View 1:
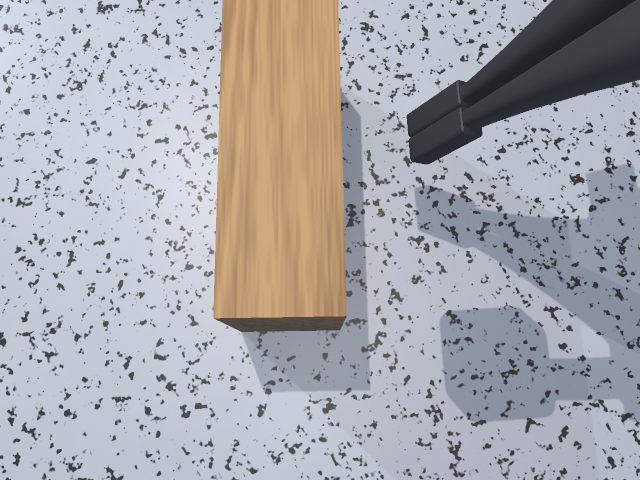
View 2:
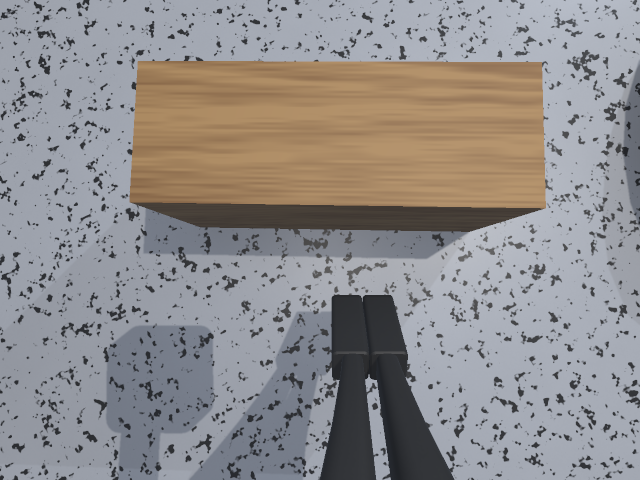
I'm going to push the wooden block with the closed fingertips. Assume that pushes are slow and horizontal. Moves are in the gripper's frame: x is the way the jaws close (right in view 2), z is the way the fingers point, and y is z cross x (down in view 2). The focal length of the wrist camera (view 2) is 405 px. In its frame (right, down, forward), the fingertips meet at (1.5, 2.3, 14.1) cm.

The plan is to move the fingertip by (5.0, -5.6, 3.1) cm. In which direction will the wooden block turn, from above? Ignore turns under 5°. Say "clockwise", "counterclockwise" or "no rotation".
counterclockwise

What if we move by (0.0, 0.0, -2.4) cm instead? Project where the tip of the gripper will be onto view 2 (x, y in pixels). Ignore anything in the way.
(367, 352)

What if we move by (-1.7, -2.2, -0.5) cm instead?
(309, 258)

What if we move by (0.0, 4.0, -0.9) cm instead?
(361, 413)

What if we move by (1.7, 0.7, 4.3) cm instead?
(391, 267)

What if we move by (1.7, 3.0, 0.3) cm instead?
(404, 367)

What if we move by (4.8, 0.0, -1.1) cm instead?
(516, 325)

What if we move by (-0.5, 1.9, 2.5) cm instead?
(345, 311)

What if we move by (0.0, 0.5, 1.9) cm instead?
(358, 292)
